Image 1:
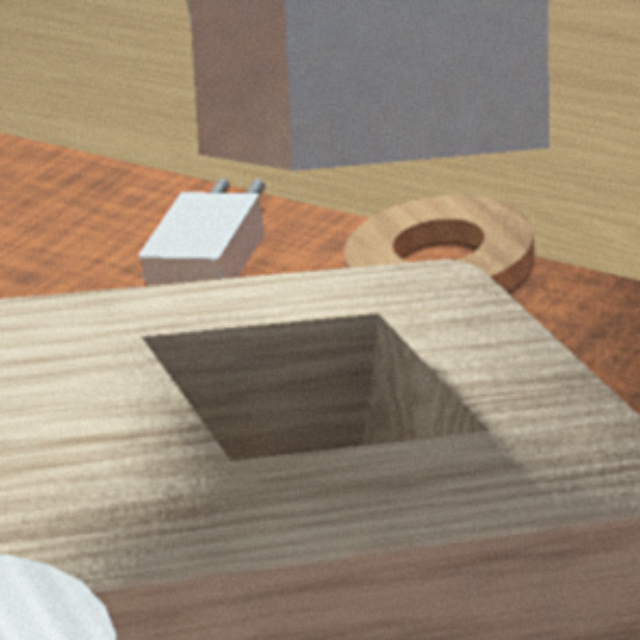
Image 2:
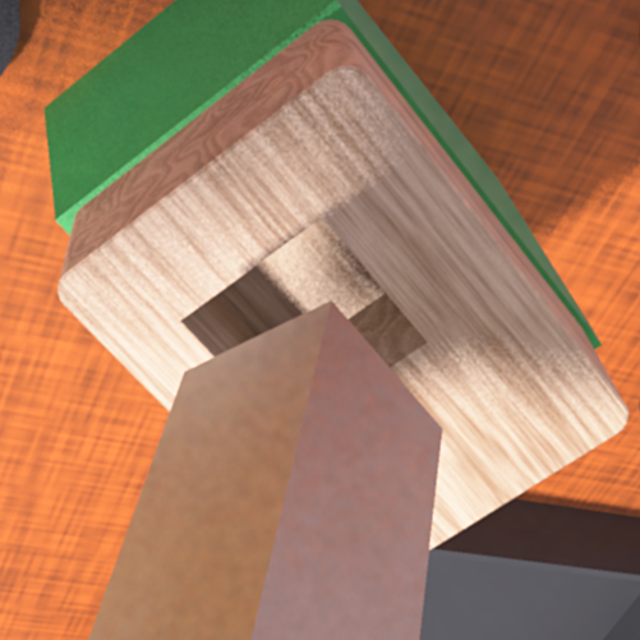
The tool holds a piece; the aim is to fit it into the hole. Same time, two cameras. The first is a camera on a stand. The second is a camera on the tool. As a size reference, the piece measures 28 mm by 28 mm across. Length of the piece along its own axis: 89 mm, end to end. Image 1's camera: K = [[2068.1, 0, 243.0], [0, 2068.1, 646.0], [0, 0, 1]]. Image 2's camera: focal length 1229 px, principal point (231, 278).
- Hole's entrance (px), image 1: (310, 382)
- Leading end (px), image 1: (367, 151)
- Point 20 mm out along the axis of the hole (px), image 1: (327, 214)
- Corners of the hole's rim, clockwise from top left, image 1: (140, 336), (378, 313), (489, 430), (231, 461)
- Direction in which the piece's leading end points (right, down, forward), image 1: [0.05, 0.95, 0.31]
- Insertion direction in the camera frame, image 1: [-0.07, 0.82, 0.56]
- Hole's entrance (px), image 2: (304, 331)
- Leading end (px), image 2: (312, 399)
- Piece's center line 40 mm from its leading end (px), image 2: (261, 618)
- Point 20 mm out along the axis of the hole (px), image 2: (313, 393)
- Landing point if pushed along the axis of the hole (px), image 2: (299, 314)
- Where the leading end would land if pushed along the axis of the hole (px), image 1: (341, 384)

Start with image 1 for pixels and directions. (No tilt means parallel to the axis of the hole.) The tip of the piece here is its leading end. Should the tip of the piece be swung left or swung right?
It should be swung left.

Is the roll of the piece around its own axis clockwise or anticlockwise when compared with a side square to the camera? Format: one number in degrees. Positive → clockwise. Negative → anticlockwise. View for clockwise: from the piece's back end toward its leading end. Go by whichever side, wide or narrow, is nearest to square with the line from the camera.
-23

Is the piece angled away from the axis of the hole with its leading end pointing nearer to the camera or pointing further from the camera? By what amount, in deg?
Nearer, 16°

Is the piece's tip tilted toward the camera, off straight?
Yes.

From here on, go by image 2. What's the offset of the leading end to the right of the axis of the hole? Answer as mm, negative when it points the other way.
-0.4
